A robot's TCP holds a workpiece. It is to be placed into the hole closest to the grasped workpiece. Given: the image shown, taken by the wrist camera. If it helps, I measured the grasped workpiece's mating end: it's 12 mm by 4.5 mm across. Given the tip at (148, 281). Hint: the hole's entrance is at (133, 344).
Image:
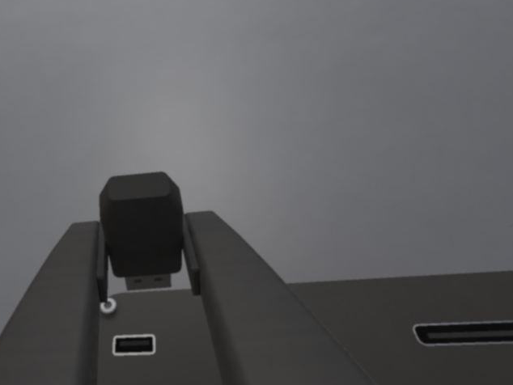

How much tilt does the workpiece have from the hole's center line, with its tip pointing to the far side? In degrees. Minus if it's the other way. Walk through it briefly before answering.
Tip at (148, 281)
30 mm back along its center line: (142, 223)
If it were straight, that would be at (128, 211)
The difference has a component of 14.6 px to the near side
At about 3.52 px/mm, that's 14.6 / 3.52 = 4.1 mm
Its upper end leans asin(4.1 / 30) = 8° that way, so its tip points to the far side
So: +8
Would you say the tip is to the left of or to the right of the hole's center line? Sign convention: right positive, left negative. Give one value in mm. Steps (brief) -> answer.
Tip at (148, 281), hole at (133, 344)
Gap along the axis ≈ 34.8 mm
Pushed straight in, it lands at (164, 339)
Its miss has a component of 31.1 px right
Scale that way ≈ 3.12 px/mm
Offset = 31.1 / 3.12 = 10.0 mm
So: +10.0
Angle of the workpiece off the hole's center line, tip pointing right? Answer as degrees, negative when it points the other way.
-4
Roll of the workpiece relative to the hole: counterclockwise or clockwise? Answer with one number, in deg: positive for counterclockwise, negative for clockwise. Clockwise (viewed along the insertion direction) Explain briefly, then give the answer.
Across its tip, its midline runs from (126, 283) to (170, 279)
Matched to the hole, that would run from (126, 281) to (170, 281)
So it's rolled about 4° counterclockwise
So: +4
